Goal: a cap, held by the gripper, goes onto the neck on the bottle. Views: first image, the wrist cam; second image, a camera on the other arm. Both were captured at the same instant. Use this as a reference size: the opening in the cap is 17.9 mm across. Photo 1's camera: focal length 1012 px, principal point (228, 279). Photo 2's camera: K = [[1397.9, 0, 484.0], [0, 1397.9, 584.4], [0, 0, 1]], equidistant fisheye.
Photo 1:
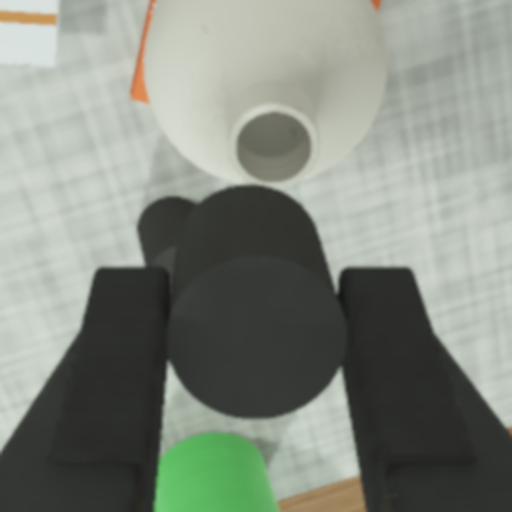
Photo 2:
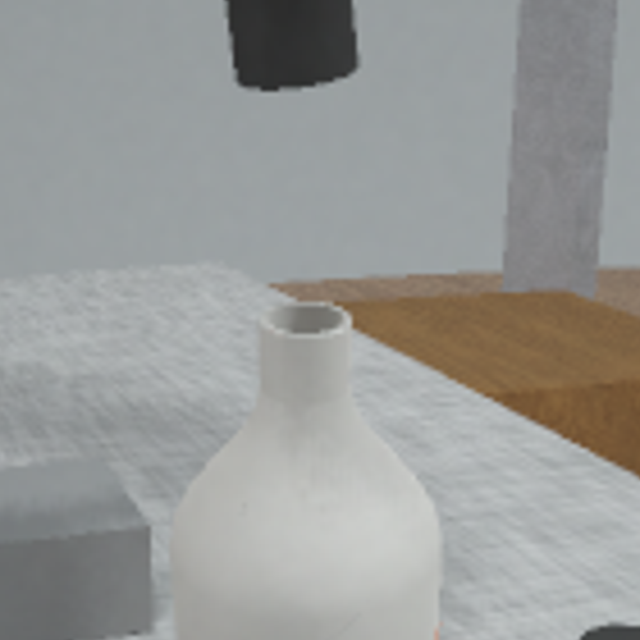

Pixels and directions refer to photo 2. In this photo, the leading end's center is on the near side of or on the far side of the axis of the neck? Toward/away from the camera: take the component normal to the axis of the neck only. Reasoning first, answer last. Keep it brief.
Photo 2: leading end at (297, 74), neck at (305, 318)
Photo 1: leading end at (248, 253), neck at (273, 147)
Let g be the gap along the axis, d the offset away from photo 2's camera, and s the offset to the right in photo 2
s ≈ -1.8 mm
In photo 2 it looks 41.0 mm out along the axis: 0.92 g + 0.39 d = 41.0
In photo 1 it looks -5.0 mm across the axis (right is positive): 0.97 d - 0.26 s = -5.0
Solving: g = 47.0 mm, d = -5.6 mm
Answer: near side
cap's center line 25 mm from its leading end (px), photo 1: (255, 325)
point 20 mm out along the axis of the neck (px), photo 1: (278, 192)
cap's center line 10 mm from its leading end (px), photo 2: (290, 16)
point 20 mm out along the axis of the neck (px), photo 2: (306, 214)
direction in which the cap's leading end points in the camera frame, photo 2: [0.07, 0.82, 0.57]
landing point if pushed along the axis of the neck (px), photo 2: (295, 330)
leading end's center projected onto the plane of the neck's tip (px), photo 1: (244, 134)
